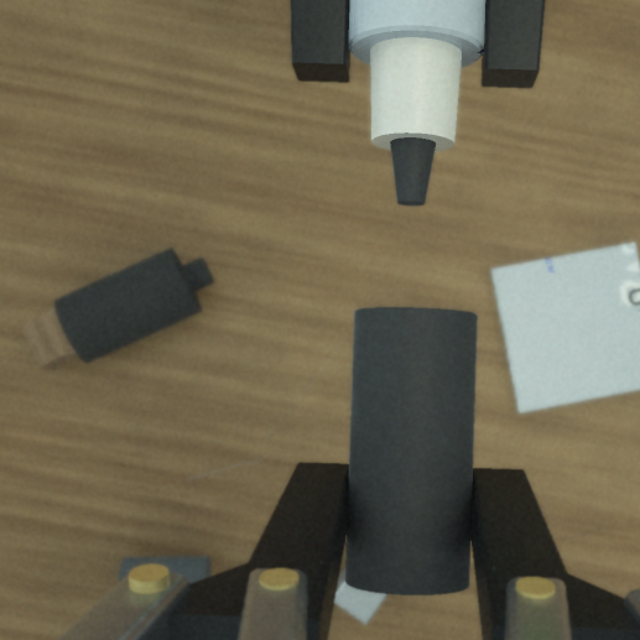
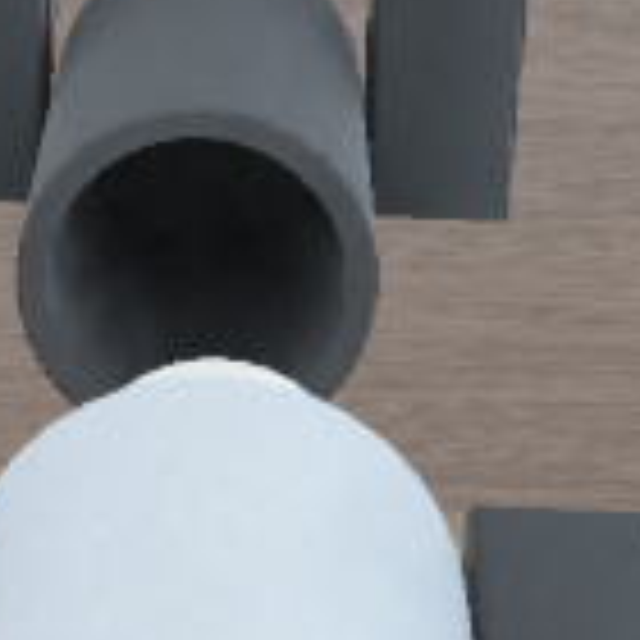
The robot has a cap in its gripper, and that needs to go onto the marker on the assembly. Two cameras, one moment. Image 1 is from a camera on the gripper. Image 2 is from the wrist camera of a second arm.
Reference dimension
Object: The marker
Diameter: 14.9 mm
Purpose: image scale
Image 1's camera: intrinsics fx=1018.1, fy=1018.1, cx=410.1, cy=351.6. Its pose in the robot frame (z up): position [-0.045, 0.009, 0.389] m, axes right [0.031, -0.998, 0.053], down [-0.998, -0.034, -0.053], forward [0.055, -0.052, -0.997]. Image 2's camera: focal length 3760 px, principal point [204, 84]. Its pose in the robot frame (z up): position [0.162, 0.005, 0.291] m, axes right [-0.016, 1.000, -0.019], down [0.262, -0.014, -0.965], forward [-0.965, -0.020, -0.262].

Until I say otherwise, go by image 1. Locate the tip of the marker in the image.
[411, 203]
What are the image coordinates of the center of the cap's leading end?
[415, 312]
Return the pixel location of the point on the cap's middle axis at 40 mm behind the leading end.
[407, 565]
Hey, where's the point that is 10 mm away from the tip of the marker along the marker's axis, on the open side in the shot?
[409, 265]
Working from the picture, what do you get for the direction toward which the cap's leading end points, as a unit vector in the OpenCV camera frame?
[0.03, -1.00, 0.04]
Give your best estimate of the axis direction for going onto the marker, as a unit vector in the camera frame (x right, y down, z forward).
[0.03, -1.00, 0.04]
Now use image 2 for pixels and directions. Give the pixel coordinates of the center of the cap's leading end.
[197, 282]
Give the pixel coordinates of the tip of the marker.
[216, 425]
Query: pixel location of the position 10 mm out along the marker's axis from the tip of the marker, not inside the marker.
[219, 361]
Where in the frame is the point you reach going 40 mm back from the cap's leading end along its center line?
[208, 98]
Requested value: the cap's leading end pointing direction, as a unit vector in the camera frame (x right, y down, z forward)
[-0.02, 0.24, -0.97]
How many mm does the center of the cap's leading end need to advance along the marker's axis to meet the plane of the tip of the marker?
17.7 mm
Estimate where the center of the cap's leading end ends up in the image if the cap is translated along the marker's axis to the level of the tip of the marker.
[190, 388]
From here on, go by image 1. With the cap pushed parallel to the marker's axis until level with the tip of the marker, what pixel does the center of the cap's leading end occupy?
[419, 201]
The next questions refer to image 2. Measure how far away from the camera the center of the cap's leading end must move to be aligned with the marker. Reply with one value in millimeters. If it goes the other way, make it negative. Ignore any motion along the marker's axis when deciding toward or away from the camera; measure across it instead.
1.8
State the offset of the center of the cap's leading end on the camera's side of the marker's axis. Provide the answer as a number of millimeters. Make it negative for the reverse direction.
1.8
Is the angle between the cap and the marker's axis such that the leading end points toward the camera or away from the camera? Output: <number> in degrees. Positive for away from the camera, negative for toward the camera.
0
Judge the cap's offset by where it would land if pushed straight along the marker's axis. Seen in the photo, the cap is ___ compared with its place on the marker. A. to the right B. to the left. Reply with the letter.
B
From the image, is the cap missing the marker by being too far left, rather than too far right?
Yes
